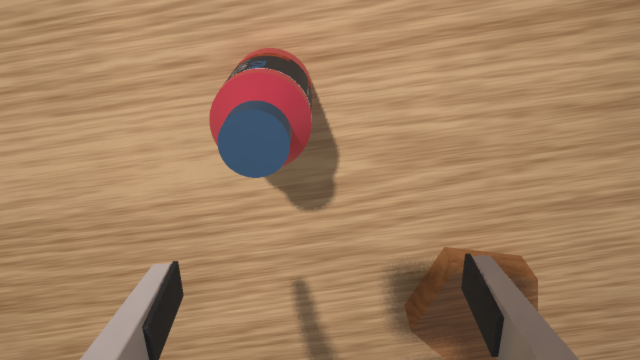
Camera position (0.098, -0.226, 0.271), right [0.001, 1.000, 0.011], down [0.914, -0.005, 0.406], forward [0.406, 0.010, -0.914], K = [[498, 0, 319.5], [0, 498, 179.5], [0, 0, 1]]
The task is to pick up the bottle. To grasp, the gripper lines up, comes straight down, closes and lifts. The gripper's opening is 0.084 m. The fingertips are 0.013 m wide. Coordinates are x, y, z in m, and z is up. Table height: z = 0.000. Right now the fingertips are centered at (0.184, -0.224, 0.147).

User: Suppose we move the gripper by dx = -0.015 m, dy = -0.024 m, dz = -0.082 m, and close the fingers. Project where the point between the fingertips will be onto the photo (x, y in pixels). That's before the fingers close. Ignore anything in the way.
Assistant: (264, 137)

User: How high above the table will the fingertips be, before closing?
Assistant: 0.065 m

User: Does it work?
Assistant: Yes

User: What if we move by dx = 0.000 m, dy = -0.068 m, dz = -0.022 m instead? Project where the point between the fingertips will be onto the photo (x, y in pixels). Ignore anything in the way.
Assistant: (120, 238)

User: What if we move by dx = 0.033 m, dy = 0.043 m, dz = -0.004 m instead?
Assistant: (451, 349)

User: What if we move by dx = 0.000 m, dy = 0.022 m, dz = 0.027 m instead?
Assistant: (412, 336)

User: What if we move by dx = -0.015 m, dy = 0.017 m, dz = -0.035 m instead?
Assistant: (368, 180)

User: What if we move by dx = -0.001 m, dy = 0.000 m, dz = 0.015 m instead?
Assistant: (322, 301)

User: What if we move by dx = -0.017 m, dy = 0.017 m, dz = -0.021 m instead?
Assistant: (372, 192)

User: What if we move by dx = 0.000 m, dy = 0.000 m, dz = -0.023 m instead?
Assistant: (321, 234)

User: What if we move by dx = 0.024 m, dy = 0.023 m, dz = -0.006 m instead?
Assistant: (391, 324)
